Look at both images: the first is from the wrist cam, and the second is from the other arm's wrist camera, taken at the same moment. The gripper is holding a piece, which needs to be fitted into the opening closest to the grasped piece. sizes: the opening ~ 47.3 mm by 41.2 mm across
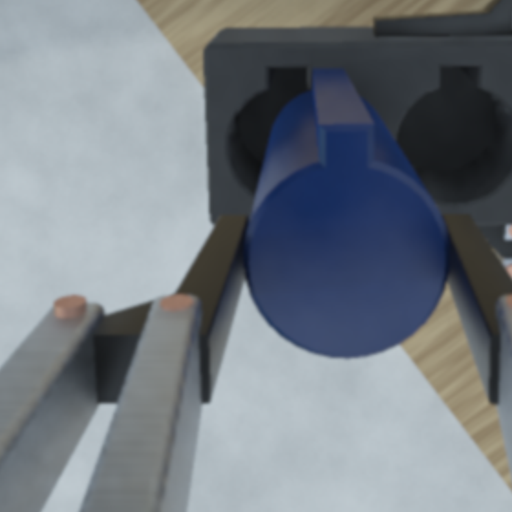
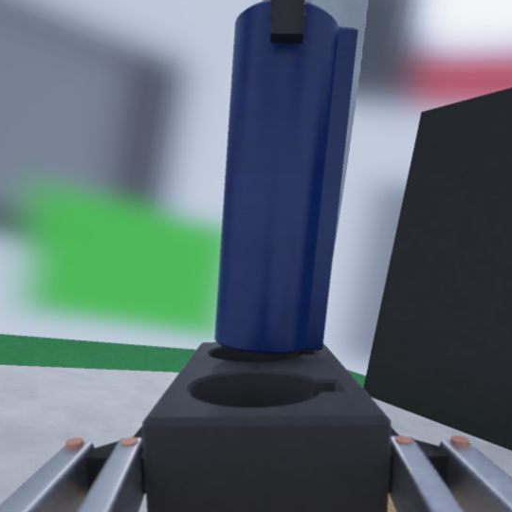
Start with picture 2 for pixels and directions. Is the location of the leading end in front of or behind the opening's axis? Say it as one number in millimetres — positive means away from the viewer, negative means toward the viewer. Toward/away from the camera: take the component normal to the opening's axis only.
-13.1
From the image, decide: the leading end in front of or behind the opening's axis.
in front
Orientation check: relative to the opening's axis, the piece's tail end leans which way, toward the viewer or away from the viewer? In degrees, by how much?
1° toward
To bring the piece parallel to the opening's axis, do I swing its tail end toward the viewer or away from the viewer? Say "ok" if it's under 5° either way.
ok
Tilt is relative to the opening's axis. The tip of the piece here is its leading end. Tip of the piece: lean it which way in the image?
Right
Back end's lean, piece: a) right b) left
a
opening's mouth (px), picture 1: (289, 147)
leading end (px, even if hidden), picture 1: (328, 145)
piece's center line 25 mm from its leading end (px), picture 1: (331, 160)
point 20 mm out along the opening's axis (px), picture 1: (286, 164)
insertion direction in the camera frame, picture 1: [0.00, -0.21, 0.98]
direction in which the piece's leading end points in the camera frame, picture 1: [-0.02, -0.12, 0.99]
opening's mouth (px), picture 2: (255, 351)
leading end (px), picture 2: (260, 344)
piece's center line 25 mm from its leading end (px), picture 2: (265, 283)
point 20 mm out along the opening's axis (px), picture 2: (255, 307)
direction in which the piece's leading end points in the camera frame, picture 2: [-0.08, 0.98, 0.17]
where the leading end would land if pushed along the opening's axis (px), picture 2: (260, 357)
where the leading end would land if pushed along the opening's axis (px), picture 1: (328, 141)
